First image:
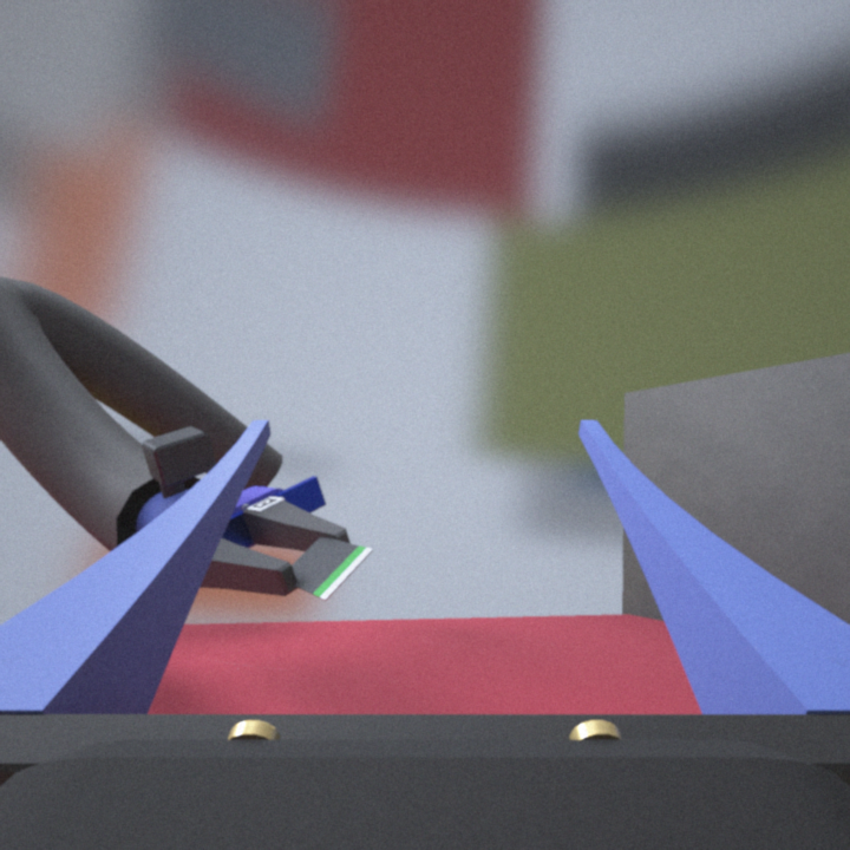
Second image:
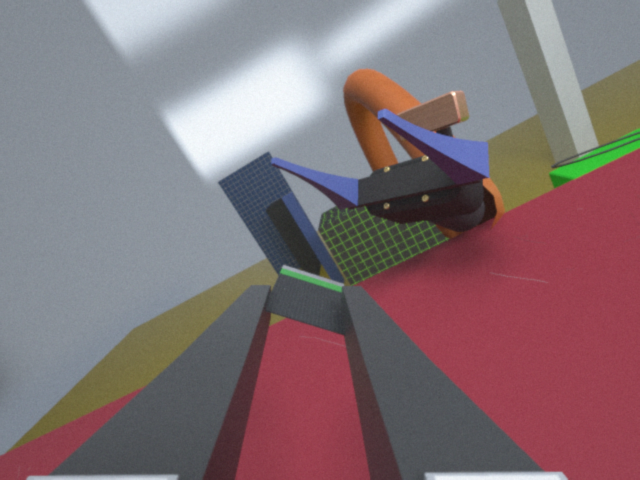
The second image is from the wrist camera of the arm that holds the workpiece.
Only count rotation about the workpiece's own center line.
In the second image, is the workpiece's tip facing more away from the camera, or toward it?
away
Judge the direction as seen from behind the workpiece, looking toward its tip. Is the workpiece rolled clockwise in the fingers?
yes
